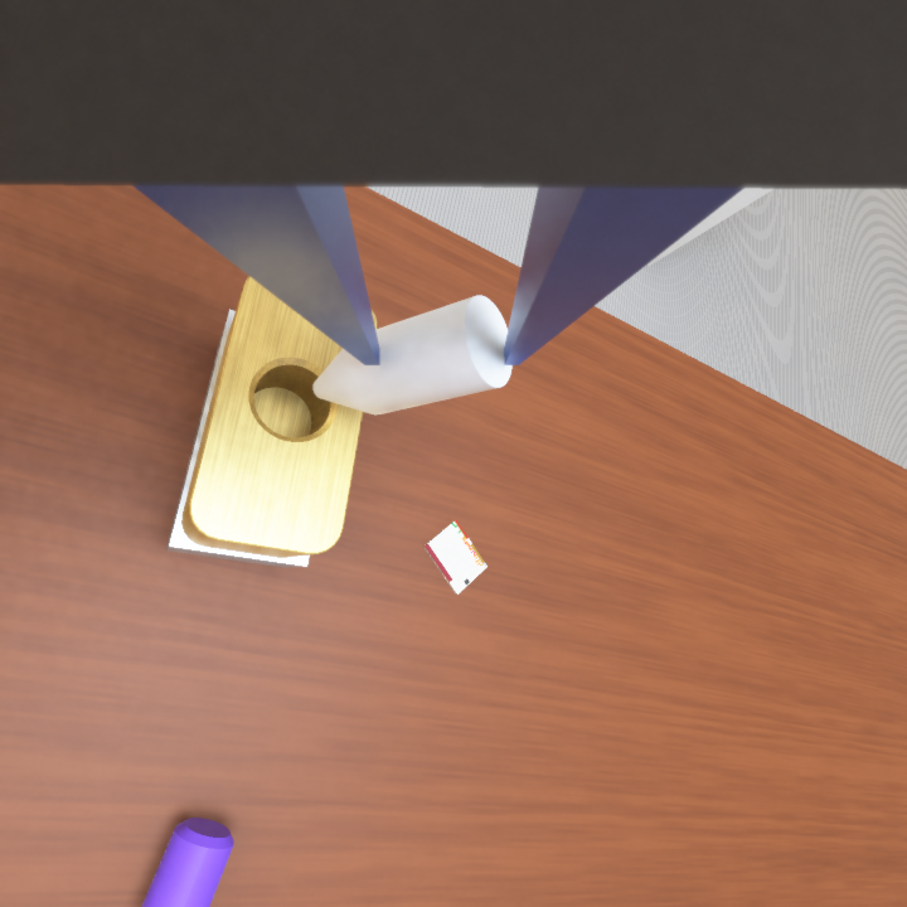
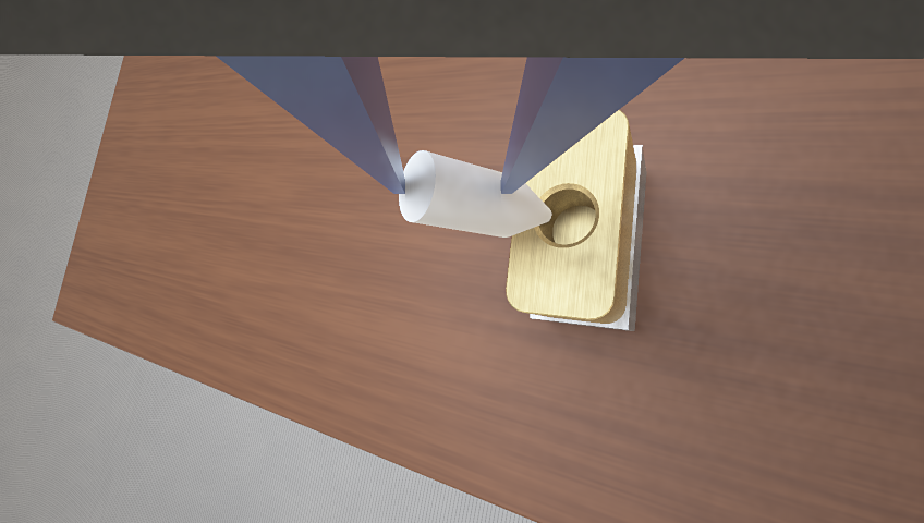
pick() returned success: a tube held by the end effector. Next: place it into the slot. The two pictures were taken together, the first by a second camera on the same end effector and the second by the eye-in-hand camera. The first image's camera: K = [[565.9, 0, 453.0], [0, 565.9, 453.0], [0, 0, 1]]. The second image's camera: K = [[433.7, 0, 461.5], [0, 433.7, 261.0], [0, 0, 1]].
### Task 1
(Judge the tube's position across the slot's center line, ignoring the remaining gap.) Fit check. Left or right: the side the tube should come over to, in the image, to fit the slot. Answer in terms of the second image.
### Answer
Right
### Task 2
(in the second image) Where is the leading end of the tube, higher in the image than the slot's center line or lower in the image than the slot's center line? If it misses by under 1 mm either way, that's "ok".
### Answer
lower
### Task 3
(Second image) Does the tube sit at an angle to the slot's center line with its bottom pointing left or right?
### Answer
right
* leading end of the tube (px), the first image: x=320, y=389
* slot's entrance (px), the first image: x=294, y=399
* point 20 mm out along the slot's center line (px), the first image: x=309, y=381
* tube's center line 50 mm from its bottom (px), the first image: x=445, y=354
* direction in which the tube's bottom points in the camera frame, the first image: [-0.83, 0.13, 0.55]
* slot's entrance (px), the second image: x=564, y=215
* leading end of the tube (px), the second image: x=546, y=215
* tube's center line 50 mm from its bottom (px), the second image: x=450, y=194
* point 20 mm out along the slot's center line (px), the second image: x=553, y=202
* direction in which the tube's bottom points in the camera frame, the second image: [0.81, 0.09, 0.59]
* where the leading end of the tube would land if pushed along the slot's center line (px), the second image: x=551, y=220
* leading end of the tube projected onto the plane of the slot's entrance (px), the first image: x=313, y=396
